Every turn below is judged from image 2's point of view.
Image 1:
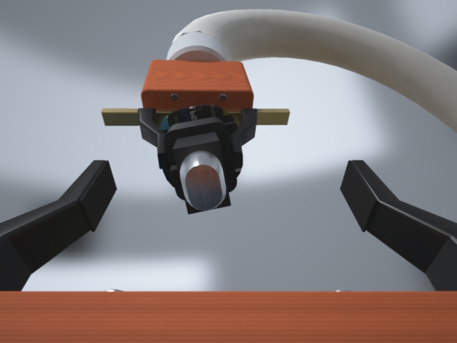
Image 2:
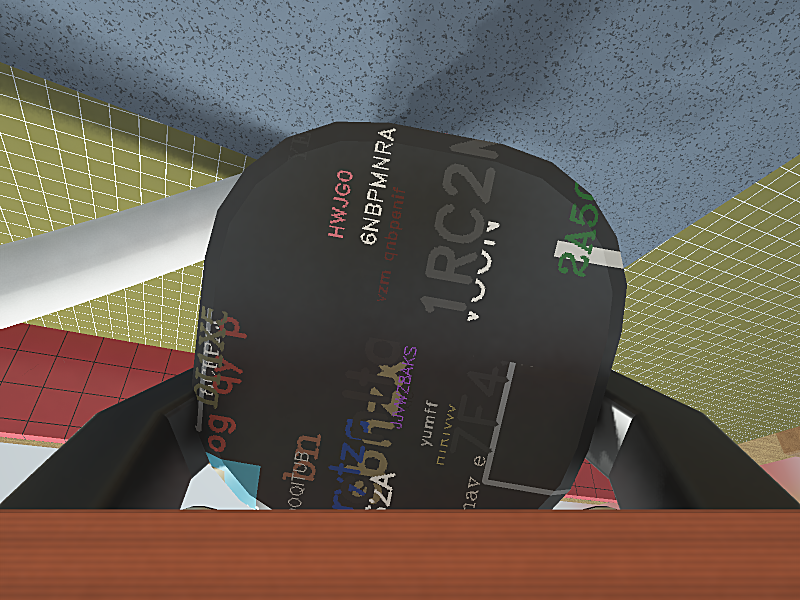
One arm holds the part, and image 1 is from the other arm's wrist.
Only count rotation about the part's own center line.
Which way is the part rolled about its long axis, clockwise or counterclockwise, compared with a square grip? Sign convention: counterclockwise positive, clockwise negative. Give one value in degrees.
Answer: -10
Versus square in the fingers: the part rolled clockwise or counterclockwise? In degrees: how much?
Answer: Clockwise, 10 degrees
